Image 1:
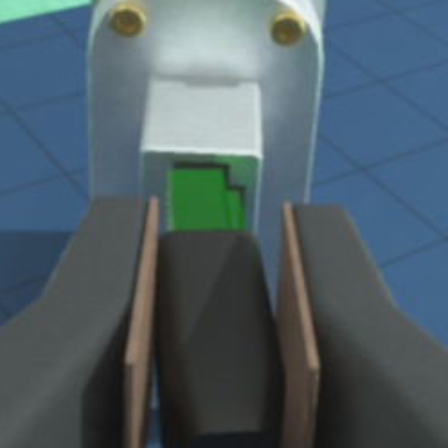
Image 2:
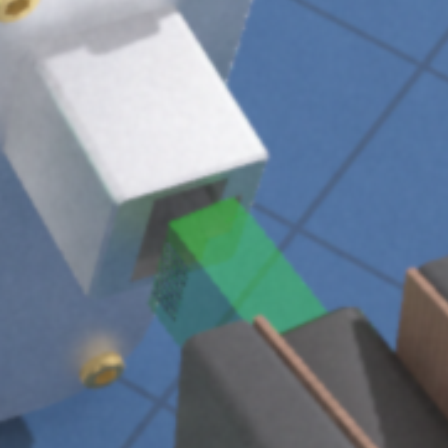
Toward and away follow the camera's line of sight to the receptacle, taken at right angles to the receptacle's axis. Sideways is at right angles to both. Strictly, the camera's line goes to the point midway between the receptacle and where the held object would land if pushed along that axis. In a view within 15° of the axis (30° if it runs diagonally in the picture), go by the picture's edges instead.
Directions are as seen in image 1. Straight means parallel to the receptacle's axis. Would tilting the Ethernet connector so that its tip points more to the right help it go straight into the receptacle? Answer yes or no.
yes

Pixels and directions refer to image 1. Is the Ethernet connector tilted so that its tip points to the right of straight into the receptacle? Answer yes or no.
no

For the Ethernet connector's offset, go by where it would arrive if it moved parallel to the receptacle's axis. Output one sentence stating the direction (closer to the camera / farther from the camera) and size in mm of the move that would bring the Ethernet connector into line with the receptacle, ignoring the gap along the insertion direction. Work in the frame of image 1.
Move it 1 mm farther from the camera.

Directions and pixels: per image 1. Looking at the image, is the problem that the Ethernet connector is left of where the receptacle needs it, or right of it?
It's left of it.

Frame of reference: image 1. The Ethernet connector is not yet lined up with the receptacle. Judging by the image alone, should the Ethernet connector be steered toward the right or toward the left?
Toward the right

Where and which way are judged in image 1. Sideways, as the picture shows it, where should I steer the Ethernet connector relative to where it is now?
Further right
